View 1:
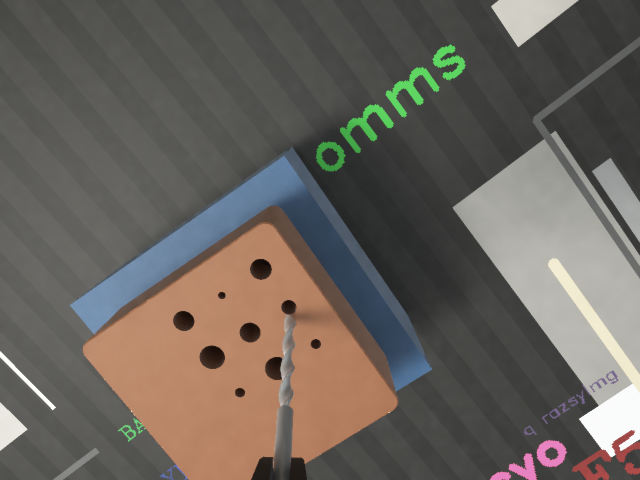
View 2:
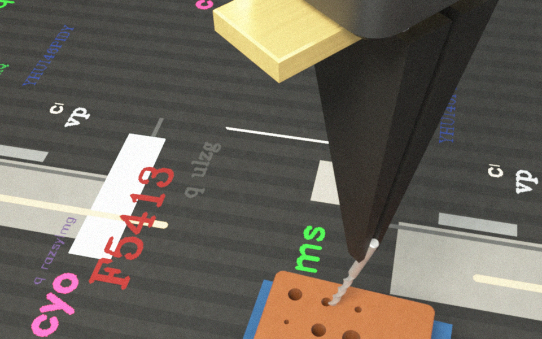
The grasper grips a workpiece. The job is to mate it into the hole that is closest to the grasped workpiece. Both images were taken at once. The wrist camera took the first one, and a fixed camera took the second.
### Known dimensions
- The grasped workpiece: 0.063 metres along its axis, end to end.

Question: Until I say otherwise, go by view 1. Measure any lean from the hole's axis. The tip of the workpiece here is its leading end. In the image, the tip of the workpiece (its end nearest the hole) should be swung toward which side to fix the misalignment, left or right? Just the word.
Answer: right
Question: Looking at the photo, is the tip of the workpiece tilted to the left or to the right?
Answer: To the left.
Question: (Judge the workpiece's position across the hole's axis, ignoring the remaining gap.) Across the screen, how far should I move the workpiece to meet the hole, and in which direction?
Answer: 1.0 mm to the left
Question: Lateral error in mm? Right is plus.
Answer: 1.0 mm
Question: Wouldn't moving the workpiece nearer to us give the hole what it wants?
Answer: Yes
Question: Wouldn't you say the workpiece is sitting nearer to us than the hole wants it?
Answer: No
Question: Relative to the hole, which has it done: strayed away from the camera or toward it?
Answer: away
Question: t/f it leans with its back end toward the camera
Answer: false
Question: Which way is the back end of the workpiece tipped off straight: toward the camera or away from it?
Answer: The back end is tipped away from the camera.
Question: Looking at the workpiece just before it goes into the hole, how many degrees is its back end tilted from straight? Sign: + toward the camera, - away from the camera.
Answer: -15°
